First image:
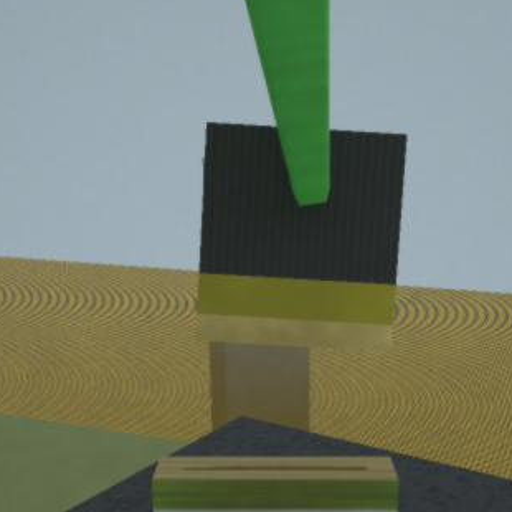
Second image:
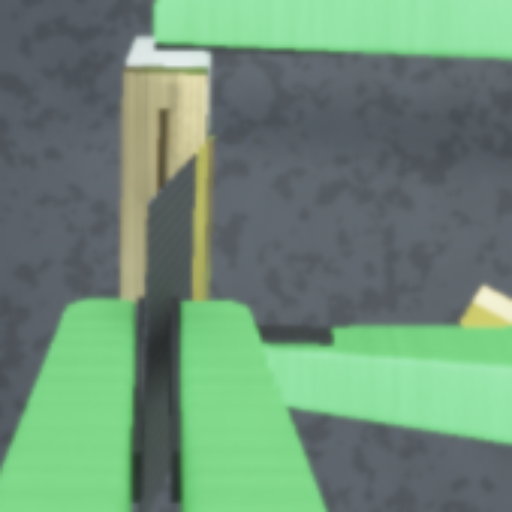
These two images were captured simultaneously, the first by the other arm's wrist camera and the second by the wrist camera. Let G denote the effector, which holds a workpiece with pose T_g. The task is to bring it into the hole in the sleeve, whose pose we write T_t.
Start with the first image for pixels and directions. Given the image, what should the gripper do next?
Tilt the workpiece's back end 3.3 deg left and 8.9 deg toward the camera, pivoting on its leading end. Shift the workpiece 2.8 mm left and 6.2 mm away from the camera. Then slide it straight in.
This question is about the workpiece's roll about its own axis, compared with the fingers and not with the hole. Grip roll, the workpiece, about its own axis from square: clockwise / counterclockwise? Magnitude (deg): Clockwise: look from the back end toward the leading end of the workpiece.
Clockwise, 1.1 deg
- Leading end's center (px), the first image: [293, 346]
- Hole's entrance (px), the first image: [275, 467]
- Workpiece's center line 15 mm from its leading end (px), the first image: [299, 245]
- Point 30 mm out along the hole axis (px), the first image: [275, 286]
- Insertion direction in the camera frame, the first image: [0.00, 0.97, 0.26]
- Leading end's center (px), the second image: [208, 269]
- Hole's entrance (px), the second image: [161, 228]
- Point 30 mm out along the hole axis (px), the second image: [146, 317]
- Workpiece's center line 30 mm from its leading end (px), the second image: [148, 359]
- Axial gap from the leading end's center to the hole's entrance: 22.0 mm
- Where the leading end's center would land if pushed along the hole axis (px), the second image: [212, 208]
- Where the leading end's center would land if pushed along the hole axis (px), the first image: [292, 482]
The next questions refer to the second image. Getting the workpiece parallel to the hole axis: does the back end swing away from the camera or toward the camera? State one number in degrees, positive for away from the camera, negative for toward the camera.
2.5
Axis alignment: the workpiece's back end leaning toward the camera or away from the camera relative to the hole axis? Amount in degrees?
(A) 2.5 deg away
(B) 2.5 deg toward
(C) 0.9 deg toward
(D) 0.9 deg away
B
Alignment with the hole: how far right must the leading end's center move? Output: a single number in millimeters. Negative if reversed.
-5.9
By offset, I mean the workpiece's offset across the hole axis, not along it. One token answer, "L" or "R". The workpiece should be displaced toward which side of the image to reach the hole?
L
